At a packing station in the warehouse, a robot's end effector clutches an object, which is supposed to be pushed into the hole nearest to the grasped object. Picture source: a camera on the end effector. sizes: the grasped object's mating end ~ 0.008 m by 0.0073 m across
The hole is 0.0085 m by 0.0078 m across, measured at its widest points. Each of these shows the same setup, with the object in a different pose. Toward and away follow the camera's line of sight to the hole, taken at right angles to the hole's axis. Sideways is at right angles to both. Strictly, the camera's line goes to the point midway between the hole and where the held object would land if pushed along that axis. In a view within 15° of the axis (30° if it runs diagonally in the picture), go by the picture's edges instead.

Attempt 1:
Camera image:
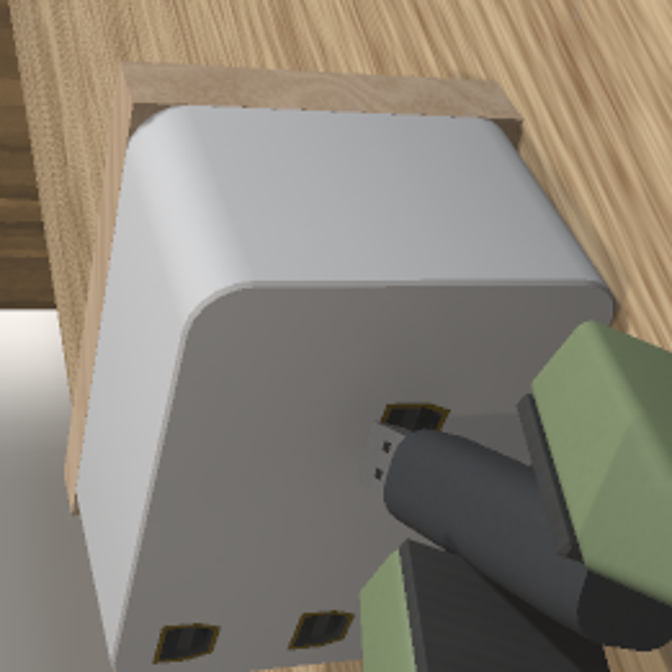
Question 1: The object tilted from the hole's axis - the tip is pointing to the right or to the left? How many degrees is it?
18.0° left
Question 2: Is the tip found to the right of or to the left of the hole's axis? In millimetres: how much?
3.8 mm left
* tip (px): [388, 455]
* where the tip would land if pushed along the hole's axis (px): [382, 440]
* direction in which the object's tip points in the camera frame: [-0.30, -0.24, 0.92]
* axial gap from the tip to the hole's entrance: 2.7 mm

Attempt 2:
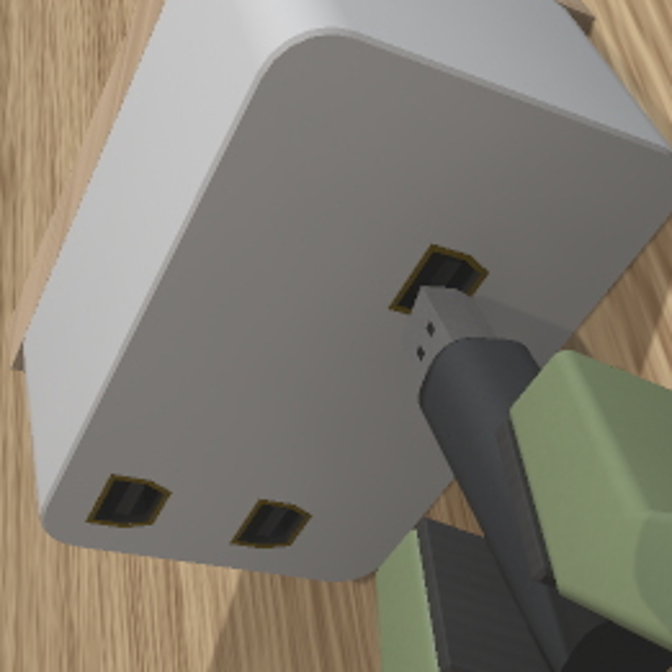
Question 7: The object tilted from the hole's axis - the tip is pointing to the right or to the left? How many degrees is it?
3.3° left
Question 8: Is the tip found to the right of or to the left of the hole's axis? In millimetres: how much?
1.8 mm left
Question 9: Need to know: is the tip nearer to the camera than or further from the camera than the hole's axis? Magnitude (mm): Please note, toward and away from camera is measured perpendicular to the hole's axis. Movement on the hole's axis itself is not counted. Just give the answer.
2.8 mm further
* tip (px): [437, 314]
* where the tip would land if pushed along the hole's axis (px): [434, 307]
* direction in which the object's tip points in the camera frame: [-0.21, -0.68, 0.70]
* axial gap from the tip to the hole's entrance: 1.2 mm

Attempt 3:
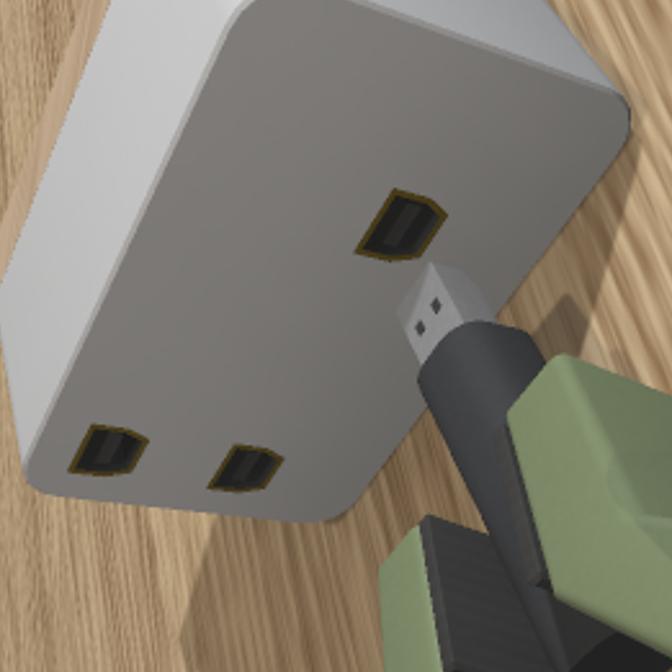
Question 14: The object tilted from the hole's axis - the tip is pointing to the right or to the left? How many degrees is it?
0.0°
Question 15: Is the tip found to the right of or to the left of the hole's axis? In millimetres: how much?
0.0 mm
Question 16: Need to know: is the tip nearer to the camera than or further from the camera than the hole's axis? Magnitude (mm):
0.0 mm
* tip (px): [436, 290]
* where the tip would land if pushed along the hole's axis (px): [403, 229]
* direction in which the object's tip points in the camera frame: [-0.23, -0.75, 0.62]
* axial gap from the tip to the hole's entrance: 11.8 mm

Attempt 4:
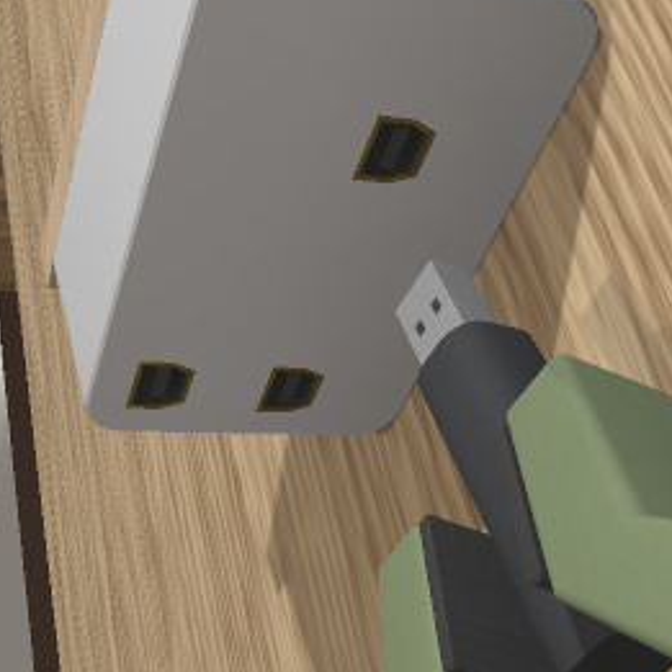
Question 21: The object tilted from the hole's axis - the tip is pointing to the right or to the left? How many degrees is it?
0.4° left
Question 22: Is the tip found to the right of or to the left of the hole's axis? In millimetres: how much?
3.7 mm left
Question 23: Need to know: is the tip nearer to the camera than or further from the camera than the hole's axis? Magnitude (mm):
3.7 mm nearer
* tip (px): [436, 290]
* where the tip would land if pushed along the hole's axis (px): [361, 147]
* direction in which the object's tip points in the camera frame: [-0.23, -0.75, 0.62]
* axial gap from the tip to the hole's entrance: 29.4 mm
